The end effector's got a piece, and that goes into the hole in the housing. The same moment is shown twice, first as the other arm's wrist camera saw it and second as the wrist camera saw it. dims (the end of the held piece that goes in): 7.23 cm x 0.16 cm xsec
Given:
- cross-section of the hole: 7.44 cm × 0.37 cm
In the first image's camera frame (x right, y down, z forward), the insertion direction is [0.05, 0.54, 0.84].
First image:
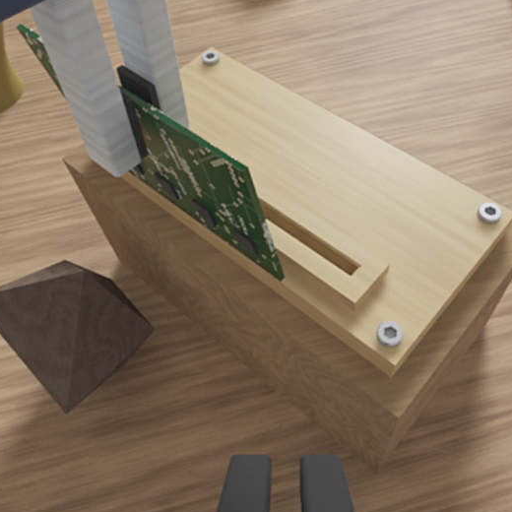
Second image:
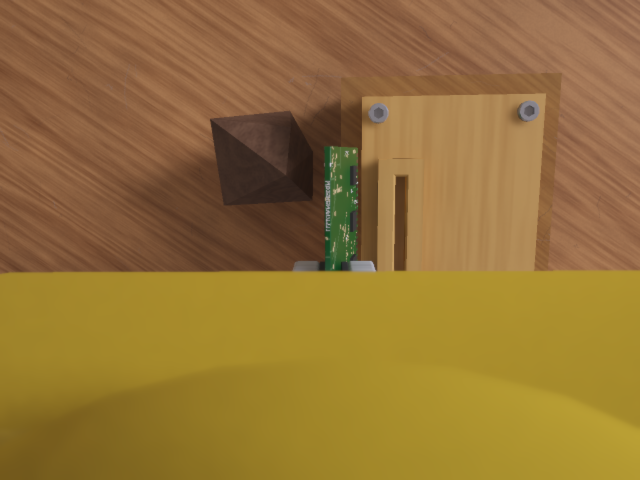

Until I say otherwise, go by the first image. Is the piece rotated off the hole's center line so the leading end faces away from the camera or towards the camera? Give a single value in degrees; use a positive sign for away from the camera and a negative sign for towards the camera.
4
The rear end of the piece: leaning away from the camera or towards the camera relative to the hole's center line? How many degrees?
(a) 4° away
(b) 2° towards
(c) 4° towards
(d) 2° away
c
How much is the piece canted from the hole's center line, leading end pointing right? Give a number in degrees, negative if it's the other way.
6
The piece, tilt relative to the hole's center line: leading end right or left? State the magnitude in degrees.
6° right
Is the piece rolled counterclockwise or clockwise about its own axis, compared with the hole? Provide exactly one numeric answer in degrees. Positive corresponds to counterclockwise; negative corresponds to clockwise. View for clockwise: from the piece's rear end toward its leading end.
0
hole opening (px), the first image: [250, 200]
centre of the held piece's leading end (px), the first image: [185, 210]
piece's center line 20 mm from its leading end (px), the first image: [161, 166]
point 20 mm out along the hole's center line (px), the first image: [242, 151]
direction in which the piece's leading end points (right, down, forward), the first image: [0.14, 0.46, 0.88]
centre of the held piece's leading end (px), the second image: [355, 256]
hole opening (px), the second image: [399, 285]
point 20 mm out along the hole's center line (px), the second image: [403, 302]
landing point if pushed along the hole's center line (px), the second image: [355, 254]
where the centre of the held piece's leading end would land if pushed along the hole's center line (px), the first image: [187, 214]
